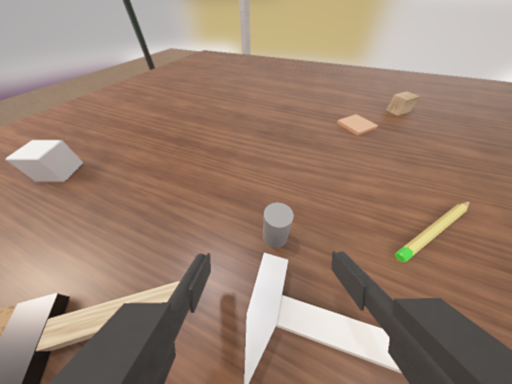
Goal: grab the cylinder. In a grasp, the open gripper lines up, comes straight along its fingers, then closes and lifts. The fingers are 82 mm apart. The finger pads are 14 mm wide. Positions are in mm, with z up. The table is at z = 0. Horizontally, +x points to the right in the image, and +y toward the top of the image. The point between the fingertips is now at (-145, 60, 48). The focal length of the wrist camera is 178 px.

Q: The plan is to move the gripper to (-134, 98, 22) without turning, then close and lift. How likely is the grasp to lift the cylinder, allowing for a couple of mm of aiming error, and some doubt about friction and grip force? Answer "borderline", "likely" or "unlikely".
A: likely

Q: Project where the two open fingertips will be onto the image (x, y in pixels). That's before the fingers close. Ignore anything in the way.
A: (234, 230) and (322, 229)

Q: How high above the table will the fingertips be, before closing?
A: 22 mm
